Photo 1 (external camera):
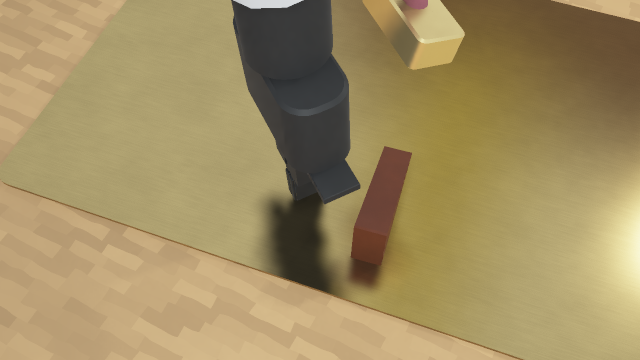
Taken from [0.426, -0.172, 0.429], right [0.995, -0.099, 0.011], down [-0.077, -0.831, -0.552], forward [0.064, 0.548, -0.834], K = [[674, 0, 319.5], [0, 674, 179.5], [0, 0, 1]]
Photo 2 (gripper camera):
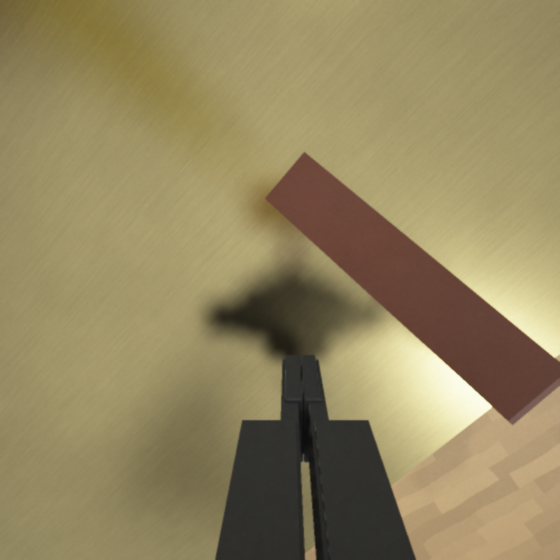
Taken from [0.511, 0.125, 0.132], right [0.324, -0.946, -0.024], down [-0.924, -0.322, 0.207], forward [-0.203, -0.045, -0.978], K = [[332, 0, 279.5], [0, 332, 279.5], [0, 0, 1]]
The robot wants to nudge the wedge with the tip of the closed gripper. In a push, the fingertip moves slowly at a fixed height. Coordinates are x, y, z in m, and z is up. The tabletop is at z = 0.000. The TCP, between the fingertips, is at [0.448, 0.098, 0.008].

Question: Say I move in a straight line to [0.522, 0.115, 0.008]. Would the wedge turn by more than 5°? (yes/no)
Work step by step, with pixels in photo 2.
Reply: The push goes from [300, 382] to [323, 188].
In photo 2, it goes mostly up.
The center of mass is at [418, 295]. Projected to the push's height, it's at [411, 291].
The push's line passes left of the center of mass.
Pushing up, left of the center of mass, turns it clockwise.
Answer: yes
